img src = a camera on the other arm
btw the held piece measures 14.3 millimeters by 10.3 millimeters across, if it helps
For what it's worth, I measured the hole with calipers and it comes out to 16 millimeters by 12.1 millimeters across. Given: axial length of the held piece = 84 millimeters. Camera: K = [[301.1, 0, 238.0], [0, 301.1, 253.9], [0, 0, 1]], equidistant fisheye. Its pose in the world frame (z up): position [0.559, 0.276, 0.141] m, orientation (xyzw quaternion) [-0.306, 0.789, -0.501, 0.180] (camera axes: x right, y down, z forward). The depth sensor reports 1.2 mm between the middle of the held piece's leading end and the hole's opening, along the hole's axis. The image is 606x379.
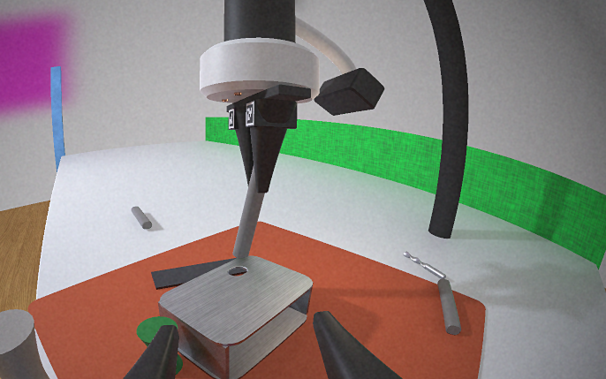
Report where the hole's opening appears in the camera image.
[237, 270]
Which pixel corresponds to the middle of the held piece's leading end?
[240, 255]
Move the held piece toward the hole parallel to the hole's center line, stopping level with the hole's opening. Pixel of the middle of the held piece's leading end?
[240, 256]
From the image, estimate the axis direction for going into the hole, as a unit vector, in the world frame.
[0.00, 0.00, -1.00]
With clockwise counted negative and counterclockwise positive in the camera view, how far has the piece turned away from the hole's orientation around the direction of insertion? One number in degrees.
-10.1°
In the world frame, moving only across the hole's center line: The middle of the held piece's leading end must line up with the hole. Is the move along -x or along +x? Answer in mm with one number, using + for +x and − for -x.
-15
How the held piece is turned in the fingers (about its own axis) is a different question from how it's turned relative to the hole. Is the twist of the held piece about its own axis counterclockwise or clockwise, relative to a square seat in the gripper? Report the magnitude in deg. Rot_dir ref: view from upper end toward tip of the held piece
23.2° counterclockwise
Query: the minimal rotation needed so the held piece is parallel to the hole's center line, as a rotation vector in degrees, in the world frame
[-5, 10, 0]
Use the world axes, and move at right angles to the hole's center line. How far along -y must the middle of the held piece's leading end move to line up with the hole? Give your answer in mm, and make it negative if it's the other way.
-20
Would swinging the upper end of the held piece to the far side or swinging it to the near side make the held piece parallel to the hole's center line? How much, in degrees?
2.3° to the far side
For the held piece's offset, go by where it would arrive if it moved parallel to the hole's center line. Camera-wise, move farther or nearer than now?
Nearer
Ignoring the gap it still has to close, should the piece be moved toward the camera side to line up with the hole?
Yes
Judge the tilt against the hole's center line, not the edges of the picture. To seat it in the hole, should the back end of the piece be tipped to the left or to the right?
left
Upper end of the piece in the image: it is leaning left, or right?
right
